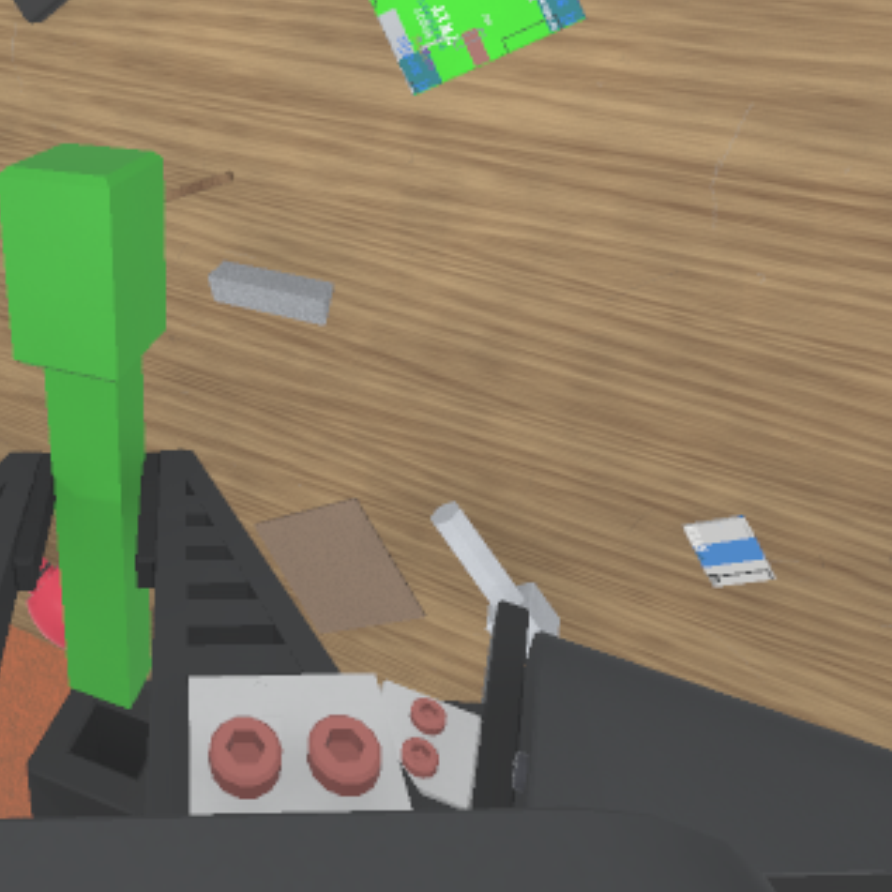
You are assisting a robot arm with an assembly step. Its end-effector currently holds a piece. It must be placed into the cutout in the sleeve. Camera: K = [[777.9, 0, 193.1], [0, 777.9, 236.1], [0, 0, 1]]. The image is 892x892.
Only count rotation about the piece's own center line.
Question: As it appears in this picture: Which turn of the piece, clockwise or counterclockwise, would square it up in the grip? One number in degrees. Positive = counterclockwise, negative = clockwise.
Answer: 22.6

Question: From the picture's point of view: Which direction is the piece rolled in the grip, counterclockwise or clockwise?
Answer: Clockwise

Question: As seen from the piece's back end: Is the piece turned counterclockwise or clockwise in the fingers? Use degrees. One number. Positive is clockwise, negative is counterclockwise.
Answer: 22.6

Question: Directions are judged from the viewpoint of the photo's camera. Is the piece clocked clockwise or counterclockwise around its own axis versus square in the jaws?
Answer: Clockwise
